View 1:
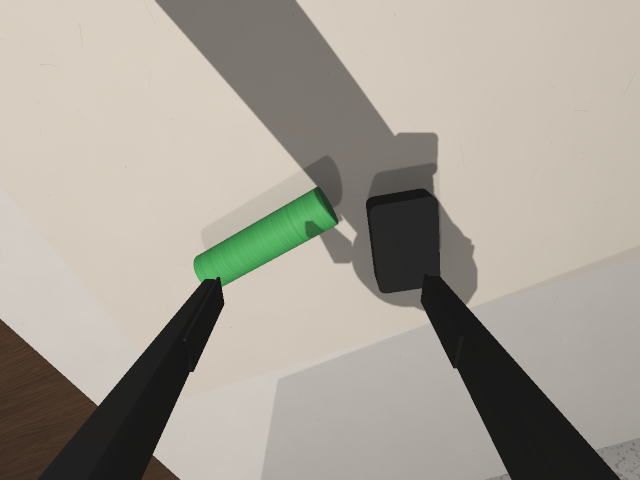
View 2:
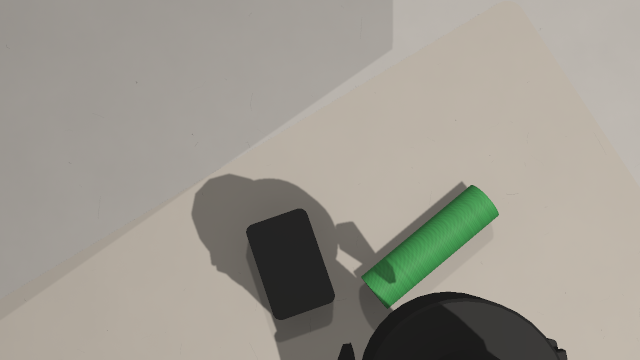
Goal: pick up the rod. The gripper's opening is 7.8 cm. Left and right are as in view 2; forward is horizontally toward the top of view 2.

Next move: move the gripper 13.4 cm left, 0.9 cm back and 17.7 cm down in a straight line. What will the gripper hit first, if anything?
The bar of soap
